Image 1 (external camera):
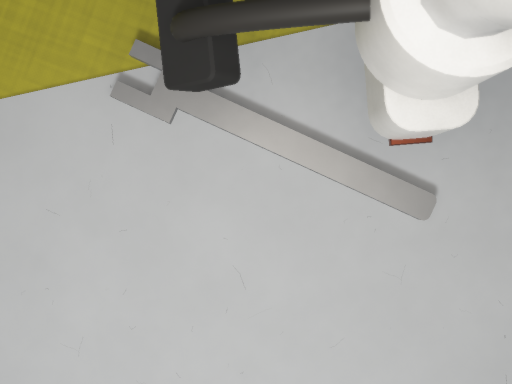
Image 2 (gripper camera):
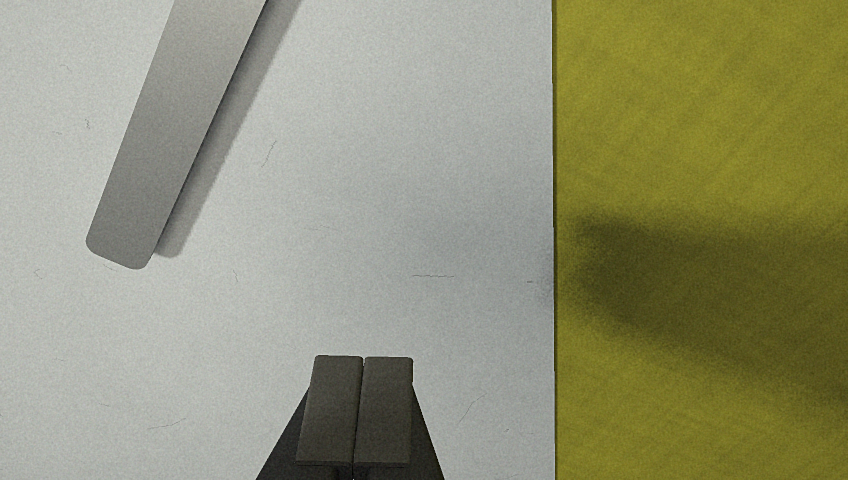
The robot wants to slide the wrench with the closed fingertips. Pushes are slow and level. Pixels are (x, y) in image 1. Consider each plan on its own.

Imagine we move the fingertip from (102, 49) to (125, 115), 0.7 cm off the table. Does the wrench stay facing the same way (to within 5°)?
No.

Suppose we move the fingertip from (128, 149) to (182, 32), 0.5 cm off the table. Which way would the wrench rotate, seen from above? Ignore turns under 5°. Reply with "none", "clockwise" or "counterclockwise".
clockwise

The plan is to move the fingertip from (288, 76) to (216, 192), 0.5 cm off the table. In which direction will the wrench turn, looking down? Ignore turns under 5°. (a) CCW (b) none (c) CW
a

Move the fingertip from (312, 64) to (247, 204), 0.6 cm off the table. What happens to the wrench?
It slides, and turns clockwise by about 35° (seen from above).

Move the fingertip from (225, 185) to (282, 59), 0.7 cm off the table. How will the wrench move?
It slides, and turns clockwise by about 30° (seen from above).

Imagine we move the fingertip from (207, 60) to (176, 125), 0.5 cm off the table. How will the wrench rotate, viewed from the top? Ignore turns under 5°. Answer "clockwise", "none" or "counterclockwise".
counterclockwise

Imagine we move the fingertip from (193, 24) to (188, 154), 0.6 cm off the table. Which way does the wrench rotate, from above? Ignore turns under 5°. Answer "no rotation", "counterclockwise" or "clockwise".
counterclockwise

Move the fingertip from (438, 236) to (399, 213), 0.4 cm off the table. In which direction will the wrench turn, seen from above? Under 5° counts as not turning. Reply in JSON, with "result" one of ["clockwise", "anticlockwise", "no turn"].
{"result": "no turn"}

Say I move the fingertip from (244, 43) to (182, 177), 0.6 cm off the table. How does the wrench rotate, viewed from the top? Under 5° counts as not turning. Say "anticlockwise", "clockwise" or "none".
anticlockwise

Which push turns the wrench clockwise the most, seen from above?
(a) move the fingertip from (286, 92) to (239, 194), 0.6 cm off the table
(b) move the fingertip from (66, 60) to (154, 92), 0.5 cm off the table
(a)
